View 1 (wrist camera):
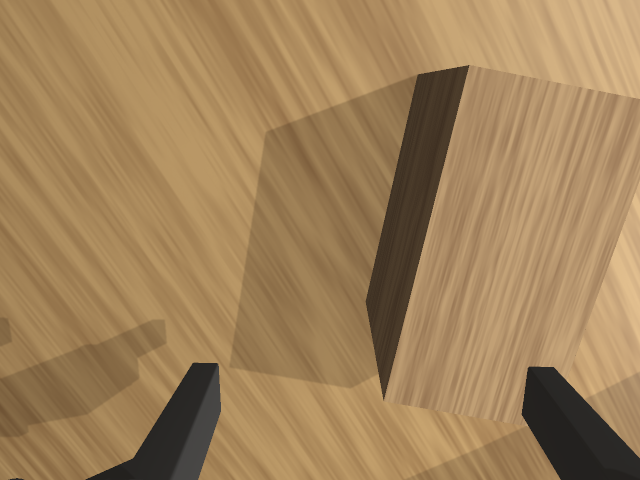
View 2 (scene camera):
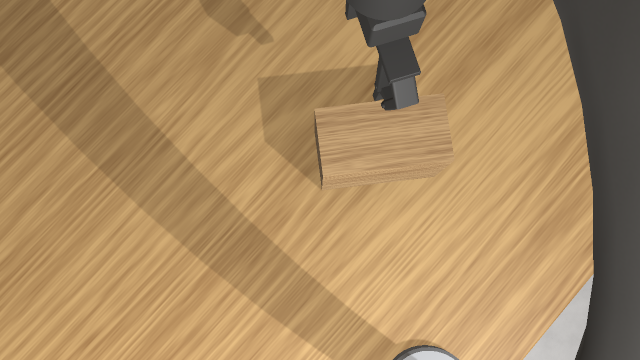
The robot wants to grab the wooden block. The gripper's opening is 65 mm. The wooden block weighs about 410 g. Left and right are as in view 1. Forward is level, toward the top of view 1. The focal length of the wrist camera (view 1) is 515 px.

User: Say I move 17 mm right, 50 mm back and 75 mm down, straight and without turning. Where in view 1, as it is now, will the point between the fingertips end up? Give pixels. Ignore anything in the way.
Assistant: (396, 395)

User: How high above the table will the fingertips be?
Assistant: 84 mm

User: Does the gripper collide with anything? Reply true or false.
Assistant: true

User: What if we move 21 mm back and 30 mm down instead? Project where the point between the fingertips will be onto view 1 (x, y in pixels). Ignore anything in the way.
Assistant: (360, 394)

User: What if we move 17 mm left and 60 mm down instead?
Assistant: (304, 286)
